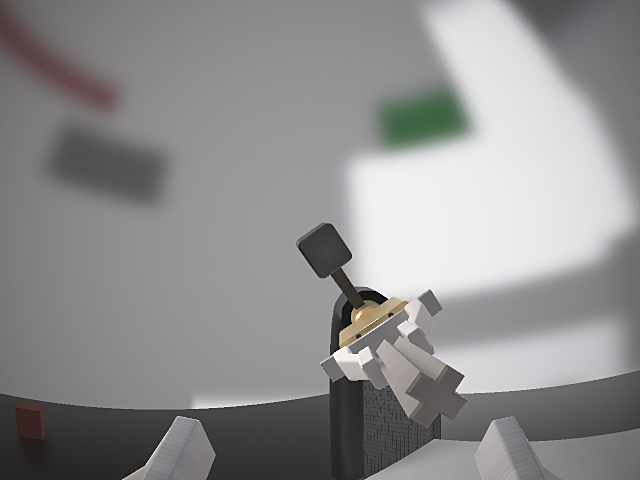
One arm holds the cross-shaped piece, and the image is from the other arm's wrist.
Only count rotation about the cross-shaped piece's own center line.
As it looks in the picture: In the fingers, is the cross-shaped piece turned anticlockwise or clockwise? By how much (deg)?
Anticlockwise, 22°
